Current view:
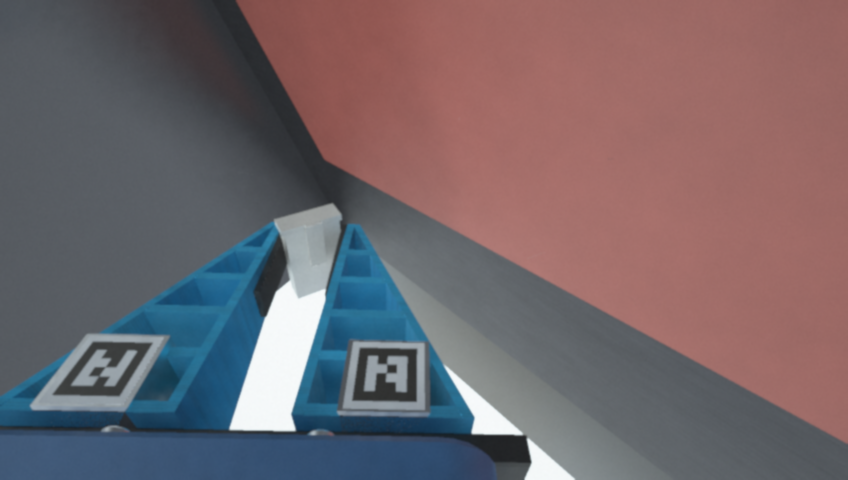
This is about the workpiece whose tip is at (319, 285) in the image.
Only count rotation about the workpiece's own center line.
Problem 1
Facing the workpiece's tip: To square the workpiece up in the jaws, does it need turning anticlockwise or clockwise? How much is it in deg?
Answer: anticlockwise, 32 deg

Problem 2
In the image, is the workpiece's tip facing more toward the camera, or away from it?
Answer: away

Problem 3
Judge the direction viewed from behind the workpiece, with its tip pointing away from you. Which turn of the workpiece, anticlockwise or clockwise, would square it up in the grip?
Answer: clockwise

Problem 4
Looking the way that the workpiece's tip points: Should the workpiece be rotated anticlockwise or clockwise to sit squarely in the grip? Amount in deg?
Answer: clockwise, 32 deg

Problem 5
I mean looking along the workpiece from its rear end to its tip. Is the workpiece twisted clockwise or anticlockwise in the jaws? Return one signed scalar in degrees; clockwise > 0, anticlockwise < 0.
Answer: -32
